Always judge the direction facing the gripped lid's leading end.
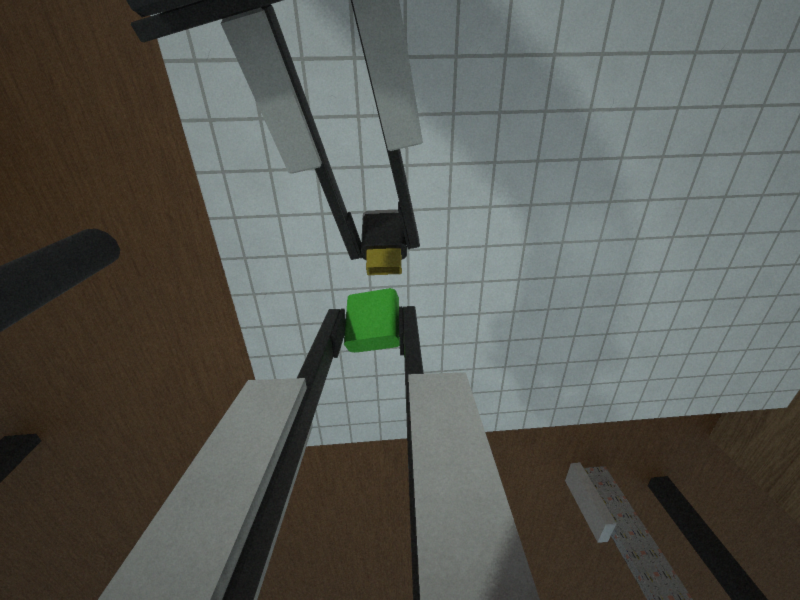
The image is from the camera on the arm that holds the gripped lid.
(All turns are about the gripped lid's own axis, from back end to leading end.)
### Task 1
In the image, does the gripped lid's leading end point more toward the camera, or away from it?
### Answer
away
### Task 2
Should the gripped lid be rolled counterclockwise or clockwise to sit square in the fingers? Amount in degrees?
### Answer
counterclockwise, 12°
